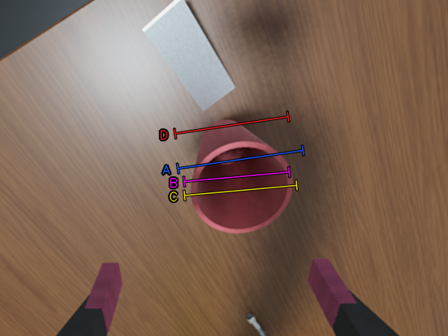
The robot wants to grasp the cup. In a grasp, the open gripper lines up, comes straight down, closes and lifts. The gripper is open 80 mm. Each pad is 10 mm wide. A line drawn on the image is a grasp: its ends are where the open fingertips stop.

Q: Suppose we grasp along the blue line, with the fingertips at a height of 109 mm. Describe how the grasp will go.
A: The fingers miss it, and close on air.
